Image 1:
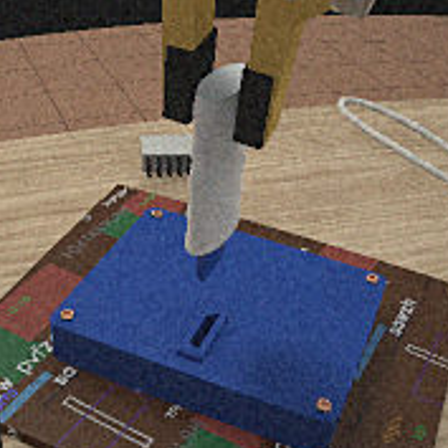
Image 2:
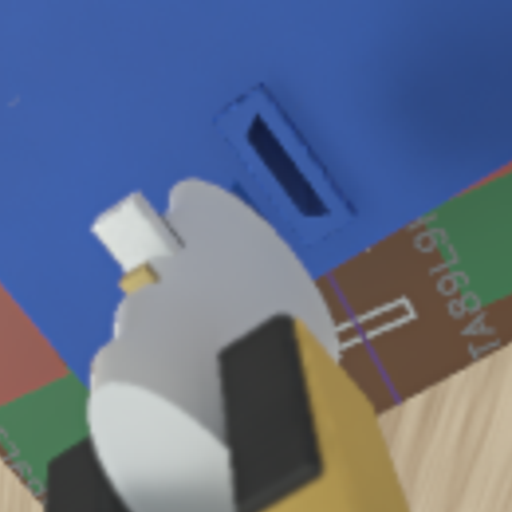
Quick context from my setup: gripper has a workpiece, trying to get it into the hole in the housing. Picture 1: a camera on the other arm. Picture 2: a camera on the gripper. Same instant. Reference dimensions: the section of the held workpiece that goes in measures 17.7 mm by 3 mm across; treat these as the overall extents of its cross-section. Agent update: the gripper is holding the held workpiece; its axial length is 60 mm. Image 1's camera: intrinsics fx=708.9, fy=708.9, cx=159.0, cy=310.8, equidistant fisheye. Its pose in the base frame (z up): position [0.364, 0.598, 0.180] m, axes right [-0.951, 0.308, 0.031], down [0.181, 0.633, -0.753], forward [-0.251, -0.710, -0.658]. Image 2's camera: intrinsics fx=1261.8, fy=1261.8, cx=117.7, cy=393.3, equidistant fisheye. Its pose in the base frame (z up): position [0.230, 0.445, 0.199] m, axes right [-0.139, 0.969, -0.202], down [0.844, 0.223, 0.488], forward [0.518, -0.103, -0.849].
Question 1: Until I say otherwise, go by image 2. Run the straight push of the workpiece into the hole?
Yes. It's lined up and straight, so guide it straight in.
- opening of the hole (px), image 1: [203, 329]
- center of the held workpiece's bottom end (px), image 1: [209, 266]
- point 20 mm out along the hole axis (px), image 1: [208, 281]
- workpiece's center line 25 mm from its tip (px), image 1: [216, 196]
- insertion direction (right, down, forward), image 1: [-0.03, 0.75, 0.66]
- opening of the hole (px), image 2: [284, 170]
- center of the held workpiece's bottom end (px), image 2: [267, 238]
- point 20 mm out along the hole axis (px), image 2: [272, 220]
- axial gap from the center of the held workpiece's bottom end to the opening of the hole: 26 mm
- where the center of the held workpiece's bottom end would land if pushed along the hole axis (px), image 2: [284, 171]
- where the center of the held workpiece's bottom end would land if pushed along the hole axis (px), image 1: [203, 329]
